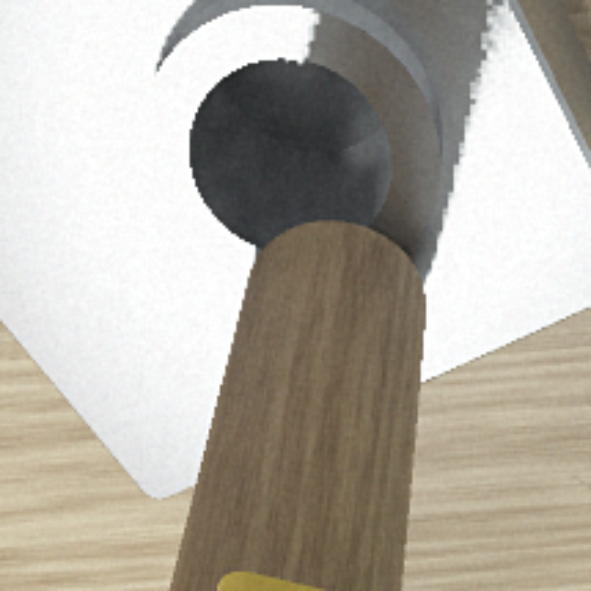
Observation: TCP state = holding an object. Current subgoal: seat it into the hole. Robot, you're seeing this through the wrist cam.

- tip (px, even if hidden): [337, 298]
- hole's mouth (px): [290, 162]
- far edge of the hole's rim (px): [273, 253]
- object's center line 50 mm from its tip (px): [295, 544]
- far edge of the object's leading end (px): [323, 361]
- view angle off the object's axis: 31°
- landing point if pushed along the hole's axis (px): [338, 291]
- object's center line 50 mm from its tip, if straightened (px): [295, 544]
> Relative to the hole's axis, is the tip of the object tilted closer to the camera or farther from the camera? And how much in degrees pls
0°
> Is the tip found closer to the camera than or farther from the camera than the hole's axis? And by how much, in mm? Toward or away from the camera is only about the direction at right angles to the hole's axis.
farther, 16 mm
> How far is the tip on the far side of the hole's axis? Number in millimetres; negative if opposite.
+16
